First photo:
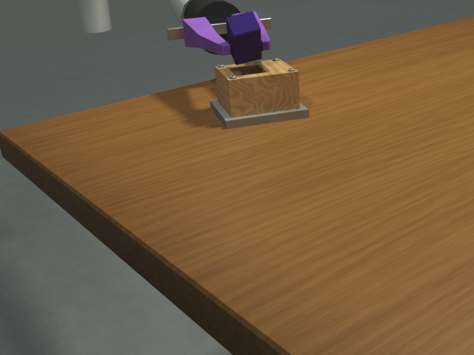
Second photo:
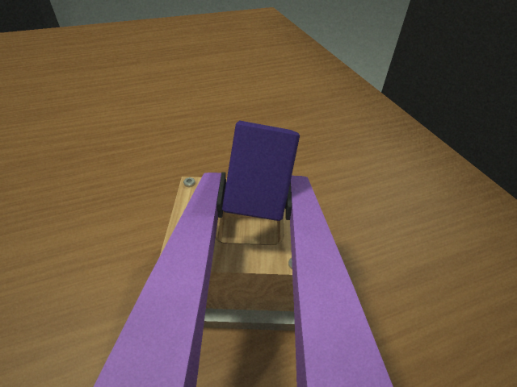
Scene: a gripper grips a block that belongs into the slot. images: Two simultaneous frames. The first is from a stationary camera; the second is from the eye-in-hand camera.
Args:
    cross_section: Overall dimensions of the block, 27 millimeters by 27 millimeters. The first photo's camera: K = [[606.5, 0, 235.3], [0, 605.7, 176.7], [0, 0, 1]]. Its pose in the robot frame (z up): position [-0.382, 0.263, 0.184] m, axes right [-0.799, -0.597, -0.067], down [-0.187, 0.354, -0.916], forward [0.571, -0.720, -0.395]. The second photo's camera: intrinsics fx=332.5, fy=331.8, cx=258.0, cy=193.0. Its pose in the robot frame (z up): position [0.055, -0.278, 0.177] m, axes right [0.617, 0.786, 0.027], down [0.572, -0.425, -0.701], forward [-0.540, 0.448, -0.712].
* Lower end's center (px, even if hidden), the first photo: (245, 53)
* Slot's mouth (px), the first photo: (249, 70)
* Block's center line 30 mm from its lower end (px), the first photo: (243, 30)
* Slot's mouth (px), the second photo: (250, 217)
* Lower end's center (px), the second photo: (251, 208)
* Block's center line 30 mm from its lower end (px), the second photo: (263, 145)
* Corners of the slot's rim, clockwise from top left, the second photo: (223, 194), (279, 196), (281, 242), (216, 240)
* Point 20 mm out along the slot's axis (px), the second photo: (250, 189)
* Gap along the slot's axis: 15.3 mm
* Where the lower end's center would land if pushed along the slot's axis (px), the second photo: (251, 228)
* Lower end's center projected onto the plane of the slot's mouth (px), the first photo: (246, 68)
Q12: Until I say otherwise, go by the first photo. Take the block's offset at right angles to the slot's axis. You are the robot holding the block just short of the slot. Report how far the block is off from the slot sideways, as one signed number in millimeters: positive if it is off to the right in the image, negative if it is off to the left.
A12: -2.8 mm
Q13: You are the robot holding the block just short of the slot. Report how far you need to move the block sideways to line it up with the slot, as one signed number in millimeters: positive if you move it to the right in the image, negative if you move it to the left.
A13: +2.8 mm
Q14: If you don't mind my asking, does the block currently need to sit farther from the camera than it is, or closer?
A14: closer
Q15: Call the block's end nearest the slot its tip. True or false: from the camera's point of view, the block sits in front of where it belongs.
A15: False
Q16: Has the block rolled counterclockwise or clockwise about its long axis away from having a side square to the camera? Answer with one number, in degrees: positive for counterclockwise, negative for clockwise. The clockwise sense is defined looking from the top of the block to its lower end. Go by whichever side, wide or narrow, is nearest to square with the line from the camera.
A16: +13.3
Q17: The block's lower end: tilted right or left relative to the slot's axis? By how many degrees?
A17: Right, 0.7°
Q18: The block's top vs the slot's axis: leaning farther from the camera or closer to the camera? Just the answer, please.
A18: Closer
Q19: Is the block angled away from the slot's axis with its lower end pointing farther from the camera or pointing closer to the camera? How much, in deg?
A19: Farther, 32.9°
